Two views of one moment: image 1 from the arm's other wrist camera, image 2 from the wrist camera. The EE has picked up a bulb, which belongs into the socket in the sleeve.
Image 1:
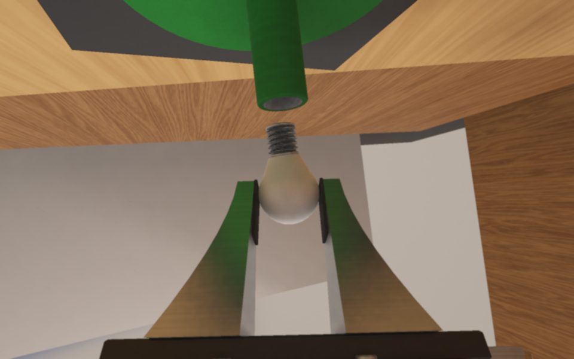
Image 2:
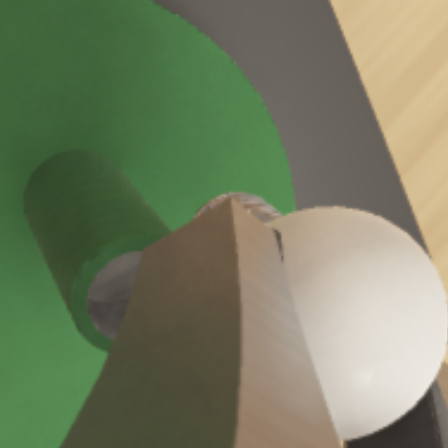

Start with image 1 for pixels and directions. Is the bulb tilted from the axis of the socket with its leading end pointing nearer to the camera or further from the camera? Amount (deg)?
nearer, 1°
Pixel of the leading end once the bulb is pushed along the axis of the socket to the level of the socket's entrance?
(279, 115)
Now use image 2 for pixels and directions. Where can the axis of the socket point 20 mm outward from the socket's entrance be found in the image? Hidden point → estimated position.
(190, 375)
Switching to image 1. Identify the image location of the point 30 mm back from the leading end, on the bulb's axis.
(290, 203)
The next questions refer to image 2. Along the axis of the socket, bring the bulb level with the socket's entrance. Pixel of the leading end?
(218, 224)
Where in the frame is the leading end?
(230, 236)
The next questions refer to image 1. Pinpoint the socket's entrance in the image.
(282, 103)
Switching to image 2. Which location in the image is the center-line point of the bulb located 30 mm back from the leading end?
(346, 340)
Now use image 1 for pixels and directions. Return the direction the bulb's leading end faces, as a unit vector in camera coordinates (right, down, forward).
[-0.13, -0.99, 0.02]
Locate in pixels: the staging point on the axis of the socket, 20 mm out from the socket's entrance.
(289, 163)
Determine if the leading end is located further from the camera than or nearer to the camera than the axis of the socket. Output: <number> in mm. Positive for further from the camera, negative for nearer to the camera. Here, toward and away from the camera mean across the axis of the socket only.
13.4
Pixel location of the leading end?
(280, 125)
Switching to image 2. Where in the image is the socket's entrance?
(138, 298)
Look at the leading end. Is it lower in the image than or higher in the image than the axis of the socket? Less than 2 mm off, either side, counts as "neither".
higher
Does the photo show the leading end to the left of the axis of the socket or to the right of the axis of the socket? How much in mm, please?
right, 10.4 mm
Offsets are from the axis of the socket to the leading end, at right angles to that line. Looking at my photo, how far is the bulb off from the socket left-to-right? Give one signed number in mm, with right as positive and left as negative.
+10.4 mm
